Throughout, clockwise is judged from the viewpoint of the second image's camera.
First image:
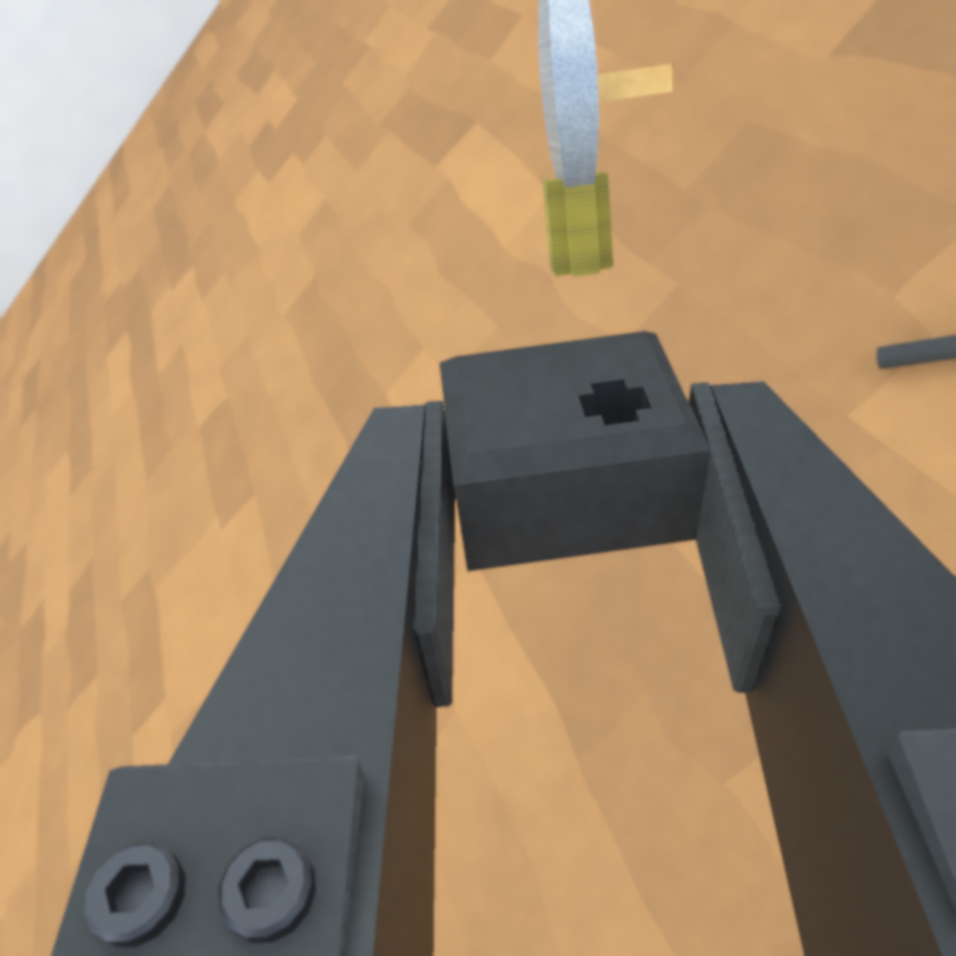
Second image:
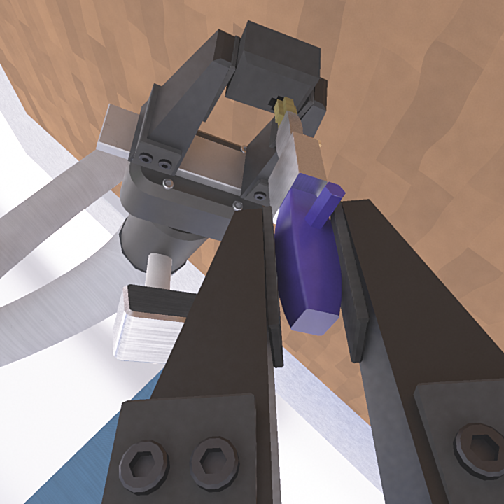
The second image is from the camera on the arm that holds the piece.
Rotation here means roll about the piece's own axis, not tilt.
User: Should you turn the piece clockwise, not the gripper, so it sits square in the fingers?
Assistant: no

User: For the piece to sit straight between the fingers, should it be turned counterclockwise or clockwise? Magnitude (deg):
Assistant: 27 deg counterclockwise
